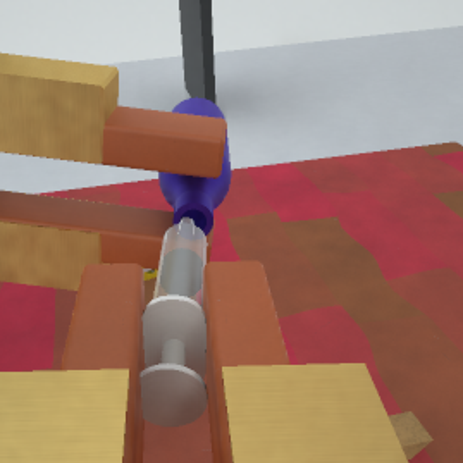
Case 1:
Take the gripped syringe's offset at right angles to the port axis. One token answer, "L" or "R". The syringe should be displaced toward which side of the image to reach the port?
R
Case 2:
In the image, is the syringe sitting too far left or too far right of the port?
Left
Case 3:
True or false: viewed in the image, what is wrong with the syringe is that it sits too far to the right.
False
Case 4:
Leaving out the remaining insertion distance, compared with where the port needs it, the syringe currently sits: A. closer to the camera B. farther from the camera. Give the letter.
A
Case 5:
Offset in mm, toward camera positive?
5.0 mm
